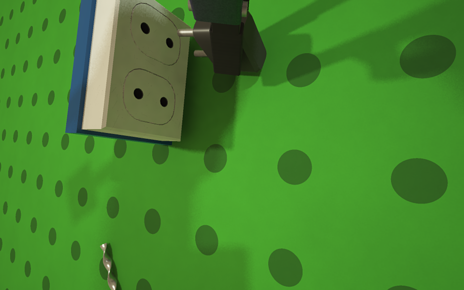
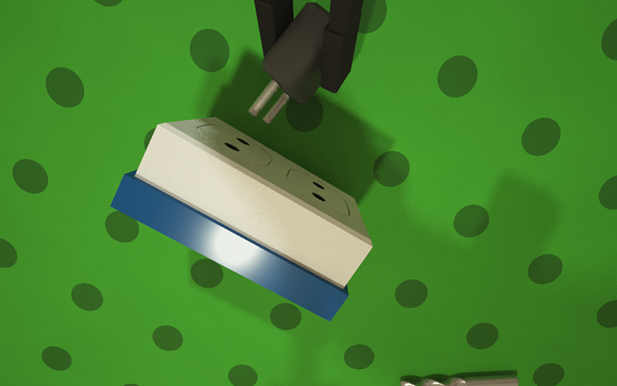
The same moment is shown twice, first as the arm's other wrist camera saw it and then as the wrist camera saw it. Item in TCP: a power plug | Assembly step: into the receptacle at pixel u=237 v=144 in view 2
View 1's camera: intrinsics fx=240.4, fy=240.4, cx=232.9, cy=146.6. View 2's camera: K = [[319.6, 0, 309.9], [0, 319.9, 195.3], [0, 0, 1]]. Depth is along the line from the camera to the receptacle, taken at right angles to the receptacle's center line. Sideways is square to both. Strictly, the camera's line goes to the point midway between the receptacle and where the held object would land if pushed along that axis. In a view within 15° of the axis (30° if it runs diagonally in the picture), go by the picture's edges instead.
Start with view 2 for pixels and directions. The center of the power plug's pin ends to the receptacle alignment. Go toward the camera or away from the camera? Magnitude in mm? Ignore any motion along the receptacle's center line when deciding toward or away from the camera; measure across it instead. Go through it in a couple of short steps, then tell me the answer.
View 2: leading end at [258, 118], receptacle at [237, 144]
View 1: leading end at [187, 43], receptacle at [158, 36]
Let g be the gap along the axis, d the offset away from view 2's camera, and s the offset to the right in view 2
s ≈ 2.8 mm
In view 2 it looks 14.6 mm out along the axis: 0.98 g + 0.22 d = 14.6
In view 1 it looks 9.2 mm across the axis (down is positive): 0.5 d + 0.87 s = 9.2
Solving: g = 11.9 mm, d = 13.5 mm
Answer: 13.5 mm toward

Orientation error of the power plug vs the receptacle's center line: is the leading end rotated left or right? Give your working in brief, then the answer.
Leading end at [258, 118]
30 mm back along its center line: [301, 64]
If it were straight, that would be at [291, 56]
The difference has a component of 12.5 px right
At about 2.39 px/mm, that's 12.5 / 2.39 = 5.2 mm
Its rear end leans asin(5.2 / 30) = 10° that way, so its leading end points left
Answer: left

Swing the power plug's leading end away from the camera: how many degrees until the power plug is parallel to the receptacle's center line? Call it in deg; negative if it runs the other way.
3

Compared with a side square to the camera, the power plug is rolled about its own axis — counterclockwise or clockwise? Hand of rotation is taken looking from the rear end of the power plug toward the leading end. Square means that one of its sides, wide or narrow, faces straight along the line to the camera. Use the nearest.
clockwise

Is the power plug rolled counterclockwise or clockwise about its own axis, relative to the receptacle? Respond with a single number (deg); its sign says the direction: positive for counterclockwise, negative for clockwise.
-15

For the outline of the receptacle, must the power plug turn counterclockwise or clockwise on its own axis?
counterclockwise
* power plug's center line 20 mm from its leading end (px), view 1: [213, 43]
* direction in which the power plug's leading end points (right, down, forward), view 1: [-0.86, -0.21, 0.47]
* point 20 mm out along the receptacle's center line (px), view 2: [260, 101]
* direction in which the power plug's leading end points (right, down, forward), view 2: [-0.64, 0.75, 0.14]
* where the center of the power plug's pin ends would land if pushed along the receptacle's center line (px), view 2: [246, 141]
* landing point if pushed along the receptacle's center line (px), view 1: [174, 47]

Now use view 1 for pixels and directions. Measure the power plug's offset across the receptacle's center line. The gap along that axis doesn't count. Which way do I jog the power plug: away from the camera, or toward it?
toward

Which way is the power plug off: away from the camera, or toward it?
away
